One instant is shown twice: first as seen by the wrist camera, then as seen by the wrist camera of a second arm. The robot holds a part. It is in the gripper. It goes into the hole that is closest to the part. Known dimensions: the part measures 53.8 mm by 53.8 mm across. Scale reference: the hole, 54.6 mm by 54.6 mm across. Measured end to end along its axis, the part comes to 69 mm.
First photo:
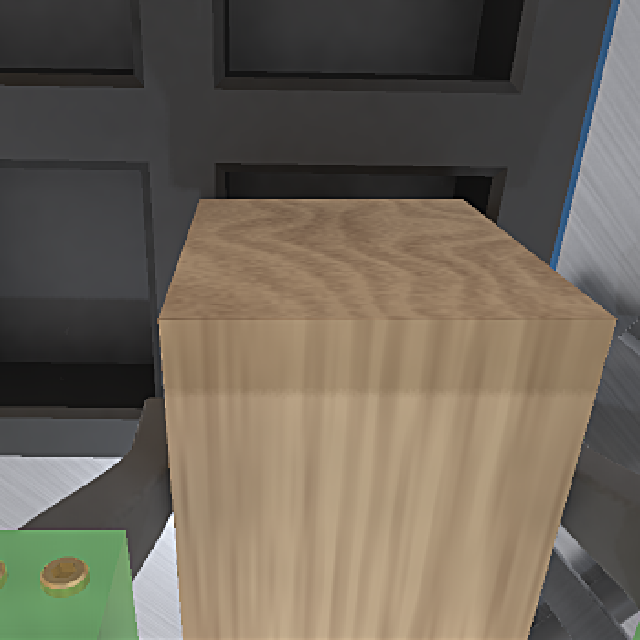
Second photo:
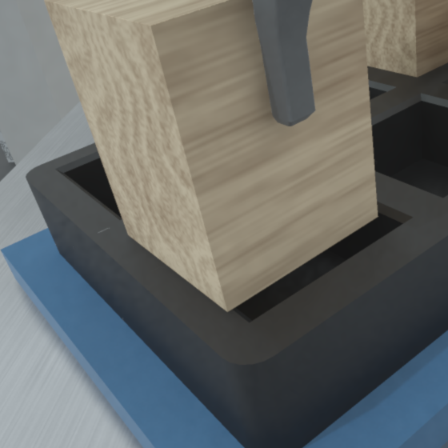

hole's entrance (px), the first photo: (349, 306)
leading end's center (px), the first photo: (324, 324)
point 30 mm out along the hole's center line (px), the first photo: (368, 361)
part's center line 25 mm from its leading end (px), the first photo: (336, 371)
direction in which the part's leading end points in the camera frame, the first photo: [0.00, -0.50, 0.86]
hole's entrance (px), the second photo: (270, 226)
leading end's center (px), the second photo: (249, 226)
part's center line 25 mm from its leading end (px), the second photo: (232, 150)
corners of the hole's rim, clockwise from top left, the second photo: (147, 234), (284, 164), (403, 217), (251, 314)
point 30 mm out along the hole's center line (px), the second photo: (252, 133)
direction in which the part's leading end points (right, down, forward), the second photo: [0.14, 0.82, 0.56]
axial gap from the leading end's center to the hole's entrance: 0.2 mm
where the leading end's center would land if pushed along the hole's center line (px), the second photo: (249, 226)
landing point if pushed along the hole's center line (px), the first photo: (324, 324)
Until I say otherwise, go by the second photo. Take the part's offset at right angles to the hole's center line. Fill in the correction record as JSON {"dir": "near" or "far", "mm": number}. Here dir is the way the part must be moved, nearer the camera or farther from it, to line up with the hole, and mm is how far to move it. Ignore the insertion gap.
{"dir": "near", "mm": 2.2}
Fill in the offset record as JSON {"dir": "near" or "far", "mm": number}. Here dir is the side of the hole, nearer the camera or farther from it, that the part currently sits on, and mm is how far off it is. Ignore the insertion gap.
{"dir": "far", "mm": 2.2}
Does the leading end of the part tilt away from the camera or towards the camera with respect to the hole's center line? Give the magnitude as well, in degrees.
0°
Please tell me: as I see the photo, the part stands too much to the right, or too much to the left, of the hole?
Too much to the left
